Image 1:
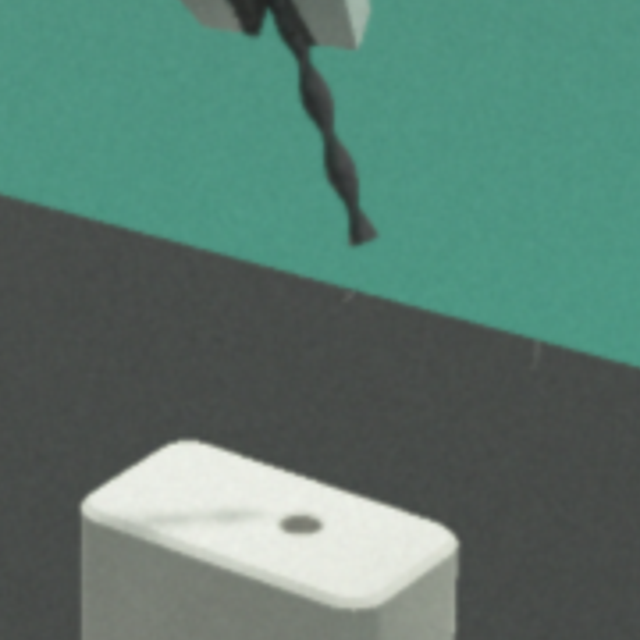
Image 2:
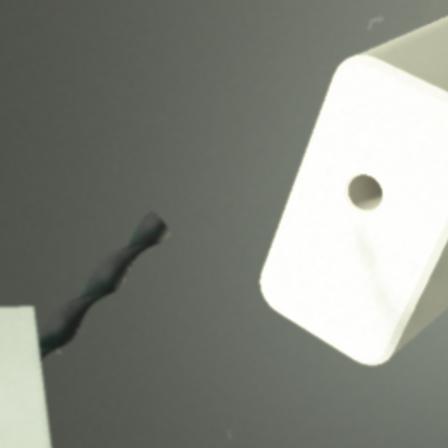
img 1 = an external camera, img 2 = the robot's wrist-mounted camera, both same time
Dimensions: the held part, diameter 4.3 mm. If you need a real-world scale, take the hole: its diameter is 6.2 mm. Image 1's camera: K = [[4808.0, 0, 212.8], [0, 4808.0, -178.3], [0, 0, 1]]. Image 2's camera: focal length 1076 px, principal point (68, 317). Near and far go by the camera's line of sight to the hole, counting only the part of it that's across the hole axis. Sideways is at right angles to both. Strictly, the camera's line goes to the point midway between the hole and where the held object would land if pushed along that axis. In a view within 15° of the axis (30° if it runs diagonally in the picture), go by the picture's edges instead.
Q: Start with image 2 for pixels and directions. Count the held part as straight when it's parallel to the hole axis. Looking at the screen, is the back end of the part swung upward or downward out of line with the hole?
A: downward

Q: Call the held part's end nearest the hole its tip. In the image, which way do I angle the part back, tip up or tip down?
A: Tip down

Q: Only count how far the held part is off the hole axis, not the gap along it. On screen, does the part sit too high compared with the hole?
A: Yes

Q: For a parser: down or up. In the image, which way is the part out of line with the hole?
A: up

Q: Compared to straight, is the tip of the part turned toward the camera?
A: Yes

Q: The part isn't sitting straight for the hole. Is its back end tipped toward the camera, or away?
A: Away

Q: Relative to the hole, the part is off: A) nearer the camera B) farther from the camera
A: B

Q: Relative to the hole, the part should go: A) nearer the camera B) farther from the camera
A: A
